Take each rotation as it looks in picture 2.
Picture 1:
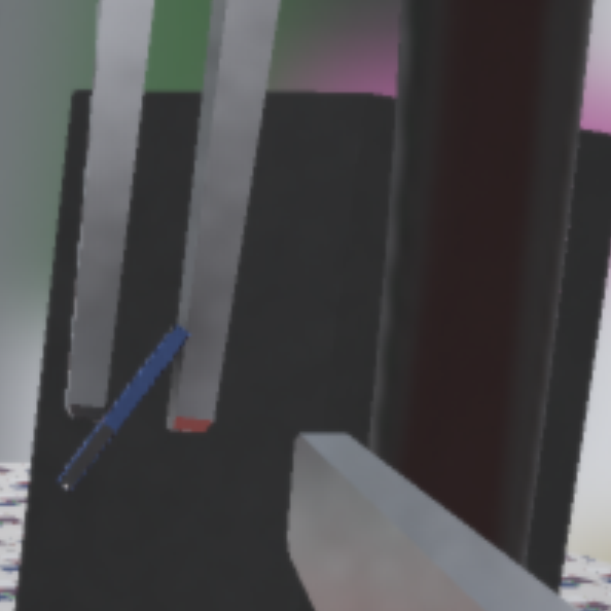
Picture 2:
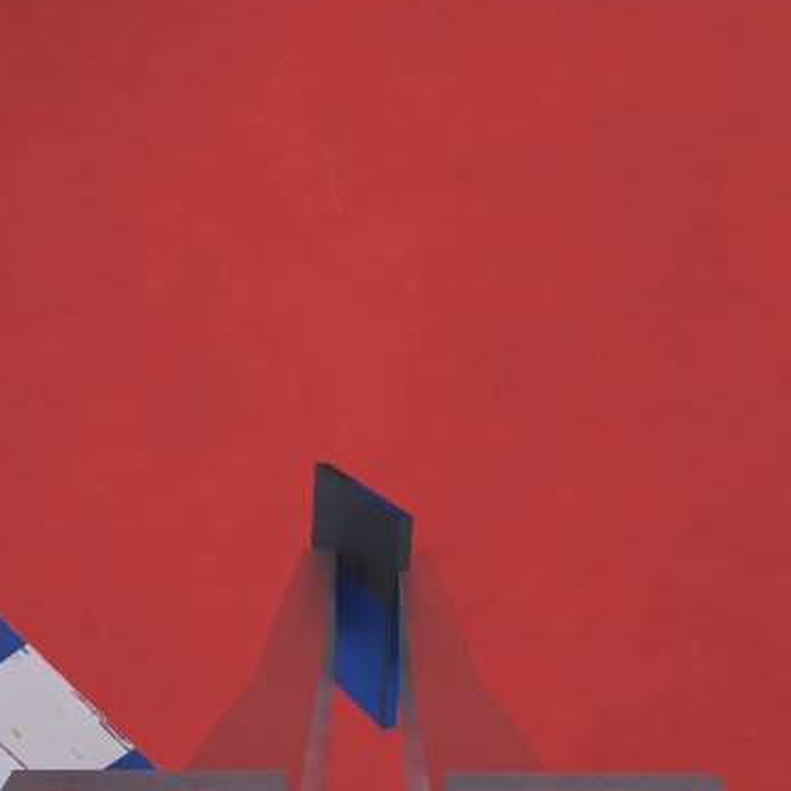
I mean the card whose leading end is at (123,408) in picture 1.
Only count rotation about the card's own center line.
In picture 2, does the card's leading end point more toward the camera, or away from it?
Away
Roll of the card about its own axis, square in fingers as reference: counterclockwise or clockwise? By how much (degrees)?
Counterclockwise, 30.0°
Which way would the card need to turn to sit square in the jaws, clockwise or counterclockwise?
Clockwise
